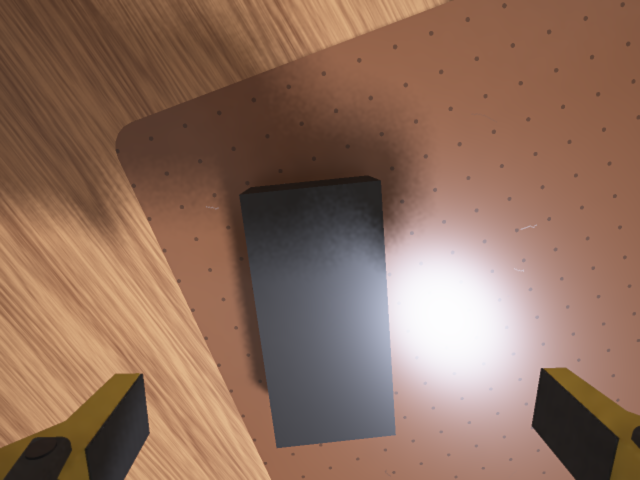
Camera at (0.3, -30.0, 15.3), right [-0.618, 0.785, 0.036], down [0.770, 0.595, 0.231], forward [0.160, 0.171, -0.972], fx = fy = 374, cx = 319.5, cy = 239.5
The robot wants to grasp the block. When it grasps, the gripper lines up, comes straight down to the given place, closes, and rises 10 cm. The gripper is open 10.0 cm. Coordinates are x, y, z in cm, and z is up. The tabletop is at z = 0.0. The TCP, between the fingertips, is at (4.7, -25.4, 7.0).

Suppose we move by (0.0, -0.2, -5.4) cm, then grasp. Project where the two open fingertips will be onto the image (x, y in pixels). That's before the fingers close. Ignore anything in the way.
(199, 310) and (451, 308)

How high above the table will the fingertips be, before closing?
1.6 cm

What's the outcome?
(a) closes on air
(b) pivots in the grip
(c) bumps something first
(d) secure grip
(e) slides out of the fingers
d

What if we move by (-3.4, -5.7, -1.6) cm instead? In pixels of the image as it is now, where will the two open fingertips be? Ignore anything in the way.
(51, 151) and (442, 154)
